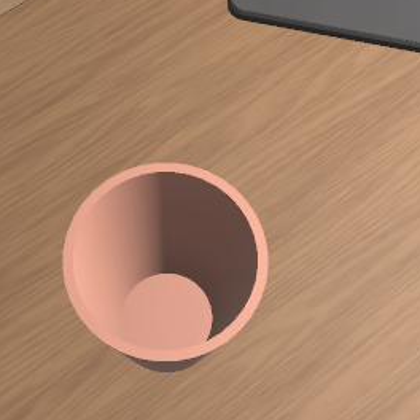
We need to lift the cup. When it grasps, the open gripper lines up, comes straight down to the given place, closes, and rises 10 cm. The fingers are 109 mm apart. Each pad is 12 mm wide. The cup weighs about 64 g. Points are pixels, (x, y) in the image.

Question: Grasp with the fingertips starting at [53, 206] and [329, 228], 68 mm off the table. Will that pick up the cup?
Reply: No.
